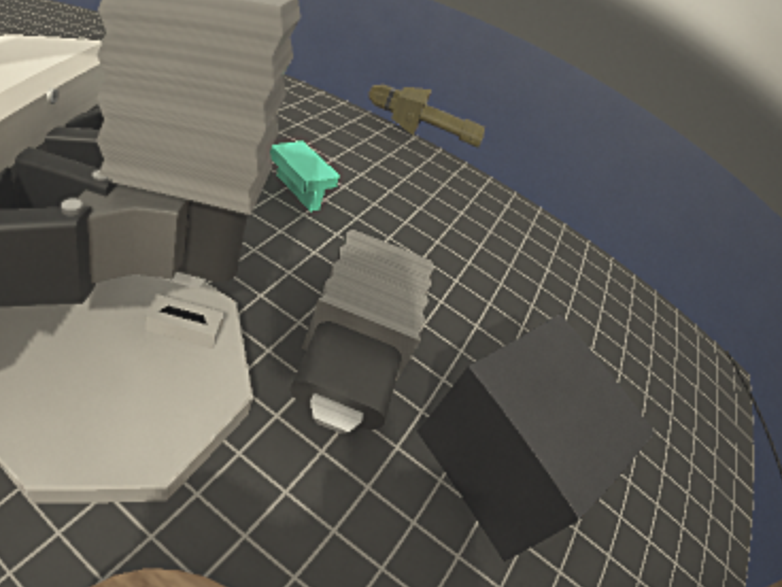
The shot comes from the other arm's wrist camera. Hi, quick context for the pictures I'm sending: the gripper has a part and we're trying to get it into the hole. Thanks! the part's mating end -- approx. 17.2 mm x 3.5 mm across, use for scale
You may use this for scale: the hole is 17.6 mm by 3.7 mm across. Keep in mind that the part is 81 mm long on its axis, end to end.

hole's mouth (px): (184, 314)
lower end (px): (179, 280)
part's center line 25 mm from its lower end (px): (185, 207)
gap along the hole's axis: 23 mm
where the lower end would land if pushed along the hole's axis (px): (177, 330)
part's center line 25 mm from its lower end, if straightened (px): (181, 212)
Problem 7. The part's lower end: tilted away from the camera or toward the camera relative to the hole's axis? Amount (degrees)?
6° toward
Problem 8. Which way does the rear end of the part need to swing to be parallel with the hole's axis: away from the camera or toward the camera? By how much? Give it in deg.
6° toward
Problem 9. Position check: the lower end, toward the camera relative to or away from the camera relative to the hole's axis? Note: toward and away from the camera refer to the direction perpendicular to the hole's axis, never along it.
toward
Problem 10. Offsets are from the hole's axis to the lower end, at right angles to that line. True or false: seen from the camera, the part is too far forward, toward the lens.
True
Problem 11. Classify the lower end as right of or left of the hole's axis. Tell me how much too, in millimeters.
2 mm left
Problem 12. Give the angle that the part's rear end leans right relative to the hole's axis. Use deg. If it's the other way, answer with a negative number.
2
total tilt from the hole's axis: 6°
